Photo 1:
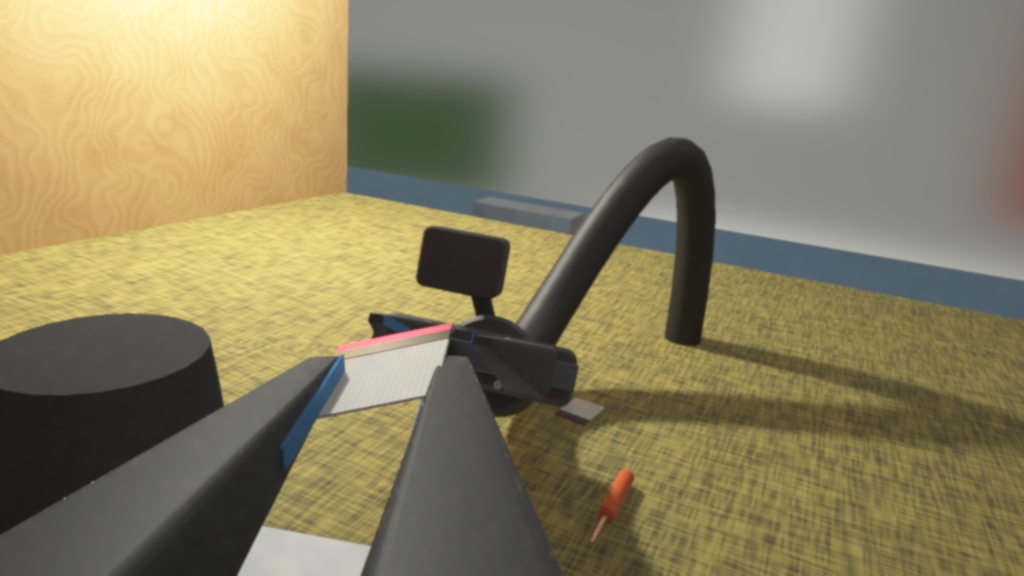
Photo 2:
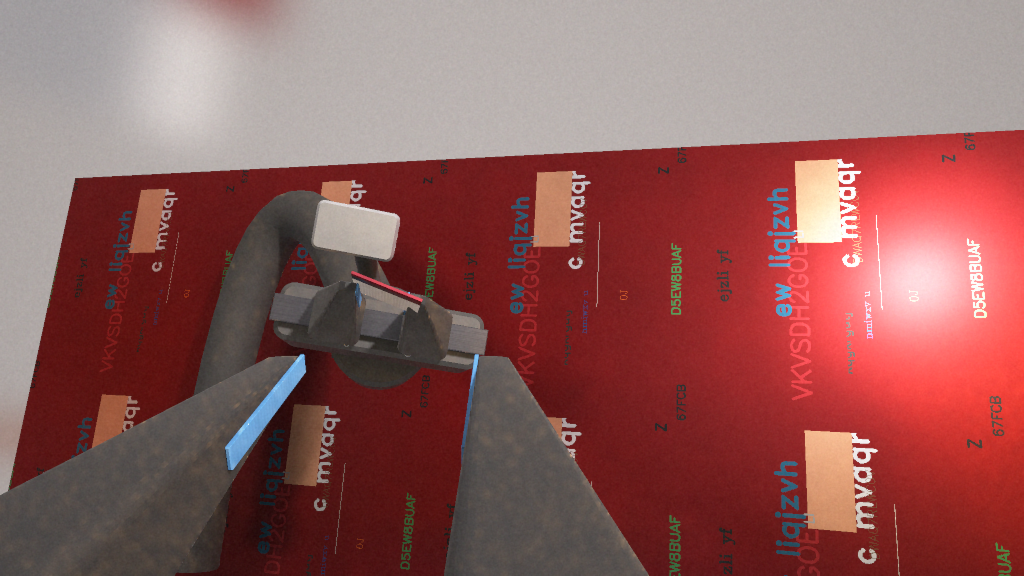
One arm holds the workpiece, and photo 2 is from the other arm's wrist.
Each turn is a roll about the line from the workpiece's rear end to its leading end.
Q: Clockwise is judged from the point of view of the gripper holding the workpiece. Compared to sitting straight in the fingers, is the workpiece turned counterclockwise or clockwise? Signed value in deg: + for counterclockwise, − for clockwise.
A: 12.1
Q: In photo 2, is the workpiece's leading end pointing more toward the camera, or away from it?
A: toward
